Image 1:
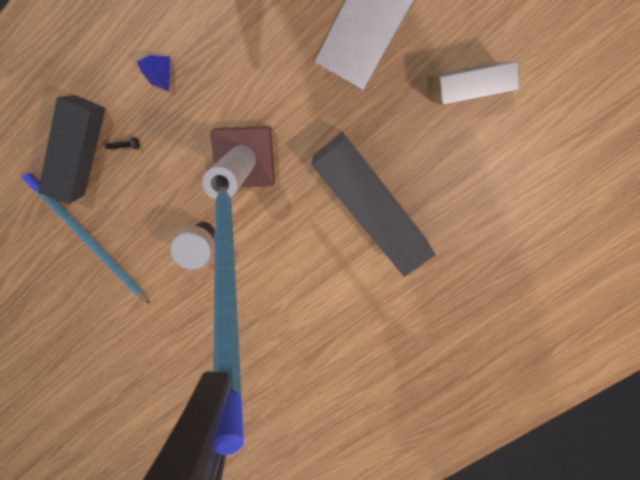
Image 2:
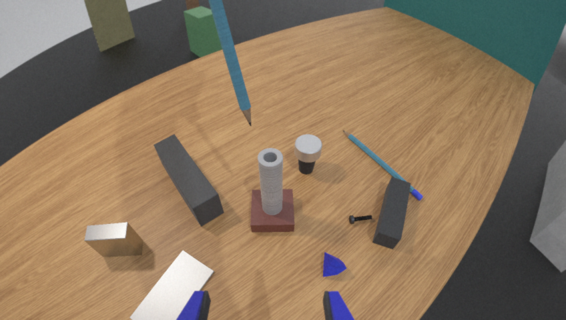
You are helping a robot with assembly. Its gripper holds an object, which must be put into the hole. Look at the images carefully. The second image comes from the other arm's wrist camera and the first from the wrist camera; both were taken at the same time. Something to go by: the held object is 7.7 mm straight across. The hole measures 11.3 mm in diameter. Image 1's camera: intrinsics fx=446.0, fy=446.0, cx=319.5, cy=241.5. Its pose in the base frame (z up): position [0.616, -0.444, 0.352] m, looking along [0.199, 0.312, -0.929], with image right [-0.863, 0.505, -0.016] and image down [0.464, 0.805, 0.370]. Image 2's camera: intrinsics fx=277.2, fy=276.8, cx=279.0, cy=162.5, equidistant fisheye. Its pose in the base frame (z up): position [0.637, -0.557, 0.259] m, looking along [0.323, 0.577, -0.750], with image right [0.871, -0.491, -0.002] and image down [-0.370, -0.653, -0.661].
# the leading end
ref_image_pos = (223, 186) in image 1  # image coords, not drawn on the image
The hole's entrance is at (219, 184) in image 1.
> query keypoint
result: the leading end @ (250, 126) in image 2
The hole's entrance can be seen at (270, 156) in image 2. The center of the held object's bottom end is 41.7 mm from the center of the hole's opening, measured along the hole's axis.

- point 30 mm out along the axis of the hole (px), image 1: (207, 198)
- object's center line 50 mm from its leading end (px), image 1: (224, 239)
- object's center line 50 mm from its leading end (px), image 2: (231, 57)
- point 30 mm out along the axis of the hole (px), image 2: (269, 129)
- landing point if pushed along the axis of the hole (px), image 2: (254, 165)
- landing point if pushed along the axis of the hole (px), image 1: (238, 168)
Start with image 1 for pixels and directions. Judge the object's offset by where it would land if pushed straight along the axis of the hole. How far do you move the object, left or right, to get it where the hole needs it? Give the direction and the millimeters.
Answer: 11.9 mm left
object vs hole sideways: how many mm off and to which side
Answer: 11.9 mm, right
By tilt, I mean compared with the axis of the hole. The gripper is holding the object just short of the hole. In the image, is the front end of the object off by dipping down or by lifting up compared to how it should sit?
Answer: up
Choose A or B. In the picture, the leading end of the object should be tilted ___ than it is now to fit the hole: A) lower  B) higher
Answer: A
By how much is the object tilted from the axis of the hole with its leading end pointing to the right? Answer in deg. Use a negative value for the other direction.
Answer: -12
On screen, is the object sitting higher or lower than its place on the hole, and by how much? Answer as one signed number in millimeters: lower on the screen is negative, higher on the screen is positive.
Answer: +9.8 mm
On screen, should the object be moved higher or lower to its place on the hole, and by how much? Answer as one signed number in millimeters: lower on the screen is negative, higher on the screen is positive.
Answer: -9.8 mm
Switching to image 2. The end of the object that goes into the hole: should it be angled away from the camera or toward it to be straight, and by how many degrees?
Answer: Away from the camera, 13°
